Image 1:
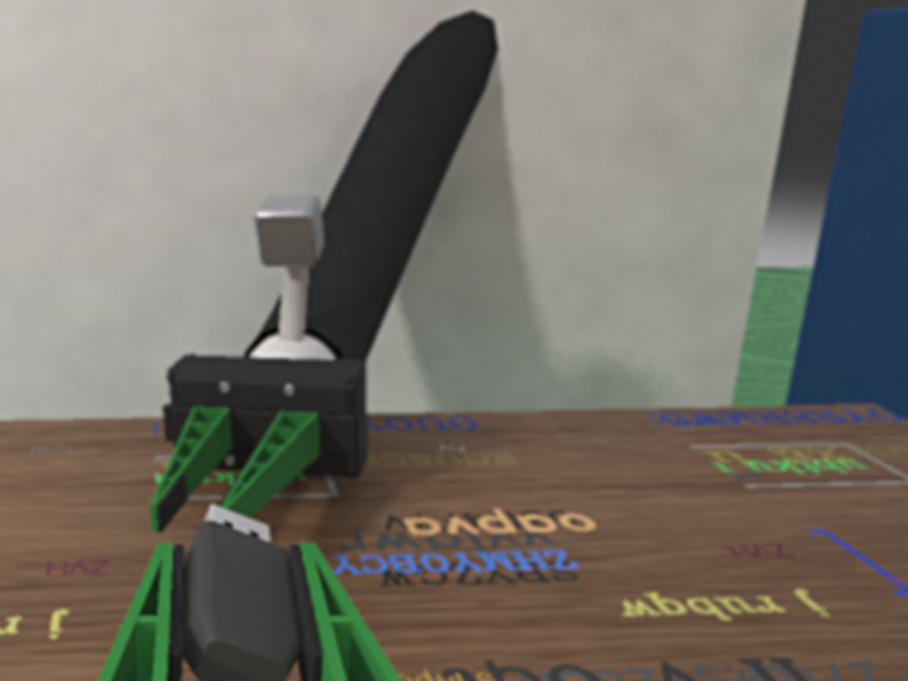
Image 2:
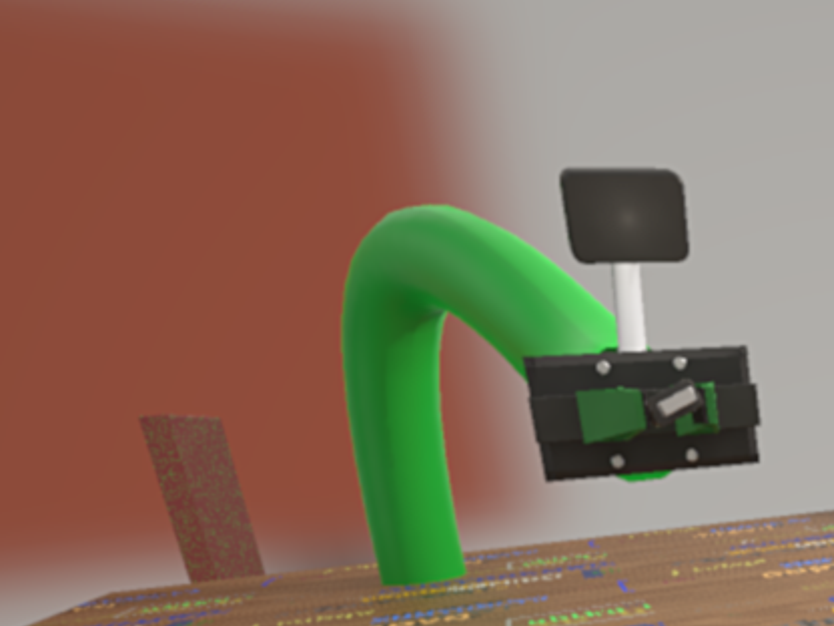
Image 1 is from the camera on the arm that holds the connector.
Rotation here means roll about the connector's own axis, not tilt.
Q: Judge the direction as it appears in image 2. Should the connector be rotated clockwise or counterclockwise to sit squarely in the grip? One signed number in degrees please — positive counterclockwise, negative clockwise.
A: -22

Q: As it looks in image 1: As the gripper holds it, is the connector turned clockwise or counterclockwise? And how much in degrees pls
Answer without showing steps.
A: Clockwise, 22°

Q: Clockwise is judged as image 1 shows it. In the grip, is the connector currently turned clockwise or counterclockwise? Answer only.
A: Clockwise
